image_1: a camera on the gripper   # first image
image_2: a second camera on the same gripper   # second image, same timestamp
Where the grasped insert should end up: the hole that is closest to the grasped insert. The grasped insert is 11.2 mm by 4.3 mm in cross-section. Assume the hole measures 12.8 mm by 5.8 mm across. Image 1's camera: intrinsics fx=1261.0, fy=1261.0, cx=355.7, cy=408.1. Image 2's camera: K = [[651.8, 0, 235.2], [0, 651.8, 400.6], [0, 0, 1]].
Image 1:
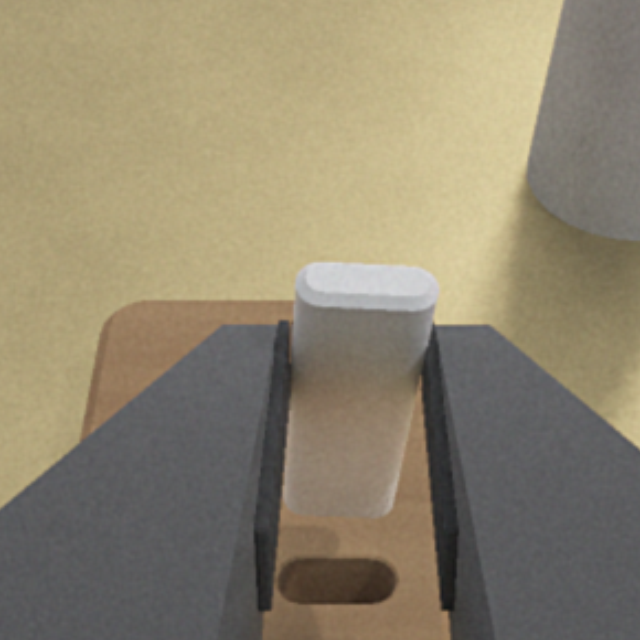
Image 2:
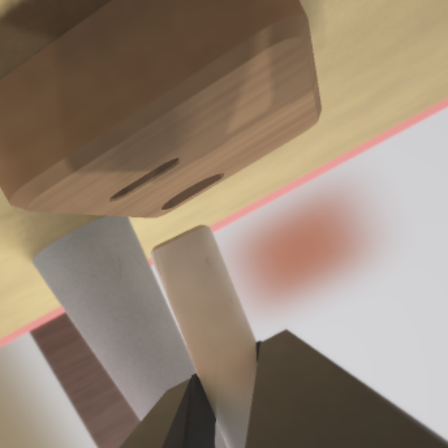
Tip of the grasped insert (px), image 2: (178, 237)
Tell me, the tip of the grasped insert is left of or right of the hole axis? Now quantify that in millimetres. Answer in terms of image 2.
Right, 0.4 mm
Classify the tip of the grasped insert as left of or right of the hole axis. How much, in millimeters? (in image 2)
Right, 0.4 mm
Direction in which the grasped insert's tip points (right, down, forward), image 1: [-0.07, 0.52, 0.85]
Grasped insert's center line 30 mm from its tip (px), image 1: (360, 334)
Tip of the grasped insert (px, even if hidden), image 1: (338, 501)
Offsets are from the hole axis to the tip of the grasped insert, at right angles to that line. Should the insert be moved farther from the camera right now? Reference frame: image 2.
No
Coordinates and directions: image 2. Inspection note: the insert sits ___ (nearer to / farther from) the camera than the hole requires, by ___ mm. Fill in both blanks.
Farther from, 2.9 mm
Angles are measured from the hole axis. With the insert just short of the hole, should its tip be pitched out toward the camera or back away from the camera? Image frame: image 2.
Out toward the camera
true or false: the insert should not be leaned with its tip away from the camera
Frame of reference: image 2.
true
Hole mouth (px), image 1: (336, 579)
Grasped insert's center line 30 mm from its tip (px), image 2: (246, 405)
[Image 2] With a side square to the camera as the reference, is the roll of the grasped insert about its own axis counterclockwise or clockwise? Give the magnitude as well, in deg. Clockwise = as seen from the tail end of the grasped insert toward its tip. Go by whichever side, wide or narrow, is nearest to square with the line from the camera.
Counterclockwise, 14°
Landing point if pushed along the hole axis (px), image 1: (339, 556)
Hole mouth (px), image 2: (145, 180)
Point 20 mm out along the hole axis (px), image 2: (205, 293)
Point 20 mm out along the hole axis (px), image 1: (333, 461)
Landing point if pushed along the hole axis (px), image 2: (149, 182)
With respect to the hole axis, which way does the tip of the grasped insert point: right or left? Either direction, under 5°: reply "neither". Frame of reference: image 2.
Right
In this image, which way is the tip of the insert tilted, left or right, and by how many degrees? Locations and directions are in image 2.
Right, 6 degrees
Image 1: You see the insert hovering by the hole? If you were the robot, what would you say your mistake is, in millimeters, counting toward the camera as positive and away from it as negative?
-3.0 mm
